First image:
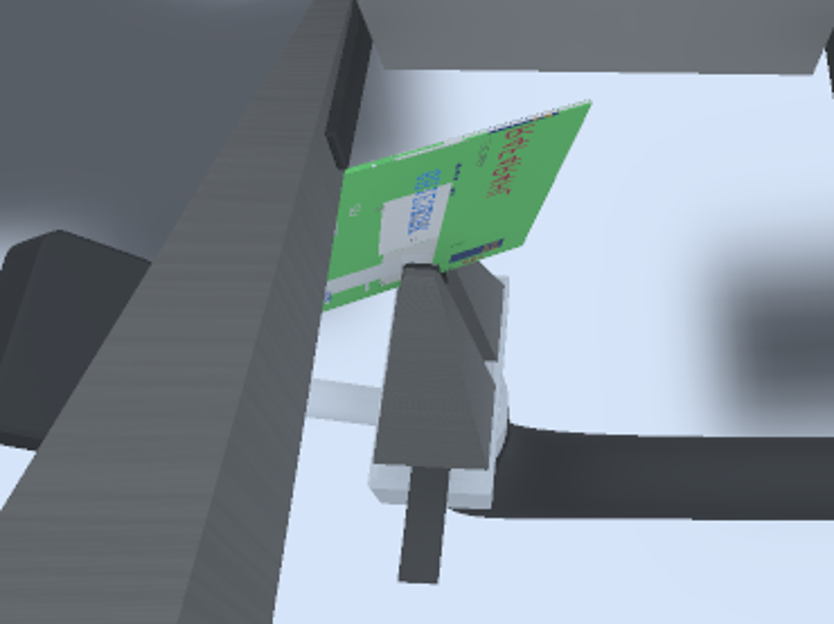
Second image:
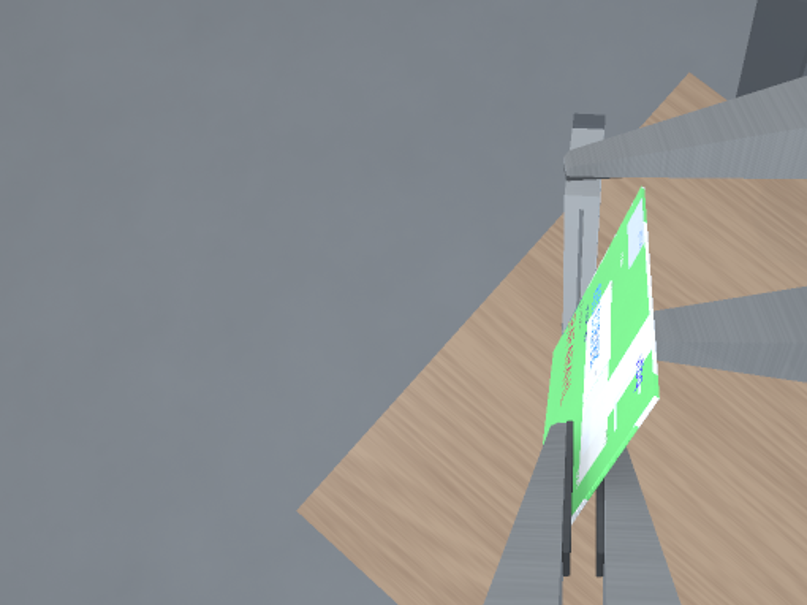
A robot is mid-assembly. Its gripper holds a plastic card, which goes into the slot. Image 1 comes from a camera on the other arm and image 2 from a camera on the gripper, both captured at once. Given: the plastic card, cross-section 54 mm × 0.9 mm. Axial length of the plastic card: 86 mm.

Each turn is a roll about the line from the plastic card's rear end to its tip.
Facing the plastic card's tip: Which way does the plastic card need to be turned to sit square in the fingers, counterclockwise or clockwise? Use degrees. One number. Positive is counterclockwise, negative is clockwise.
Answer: -25
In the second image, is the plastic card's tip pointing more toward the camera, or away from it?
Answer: away
